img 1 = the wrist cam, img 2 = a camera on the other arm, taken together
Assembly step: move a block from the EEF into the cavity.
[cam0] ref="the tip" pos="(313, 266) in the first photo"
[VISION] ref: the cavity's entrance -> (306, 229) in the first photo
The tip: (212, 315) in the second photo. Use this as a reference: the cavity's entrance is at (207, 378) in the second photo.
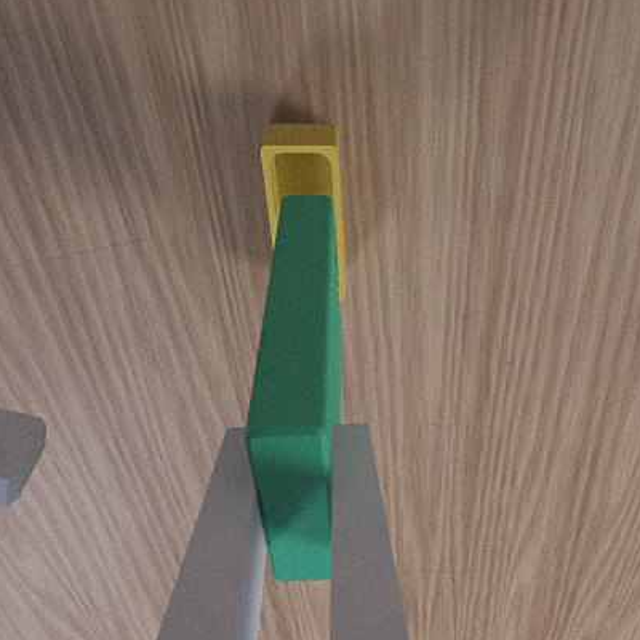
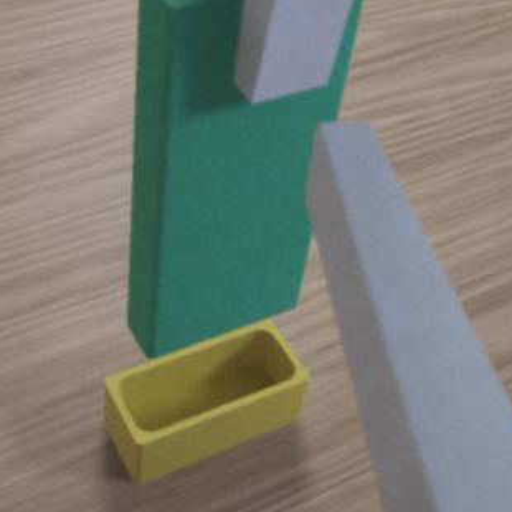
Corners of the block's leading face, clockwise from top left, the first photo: (285, 197), (328, 197), (337, 325), (299, 326)
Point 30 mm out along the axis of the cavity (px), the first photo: (301, 287)
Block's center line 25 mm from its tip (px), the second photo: (223, 232)
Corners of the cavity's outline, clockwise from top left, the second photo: (112, 381), (267, 325), (301, 375), (141, 437)
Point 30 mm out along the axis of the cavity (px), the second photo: (219, 289)
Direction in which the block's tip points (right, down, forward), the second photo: [-0.05, 0.73, 0.68]
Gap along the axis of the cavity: 18.7 mm
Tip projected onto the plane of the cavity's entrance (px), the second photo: (205, 369)
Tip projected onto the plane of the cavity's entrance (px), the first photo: (315, 232)
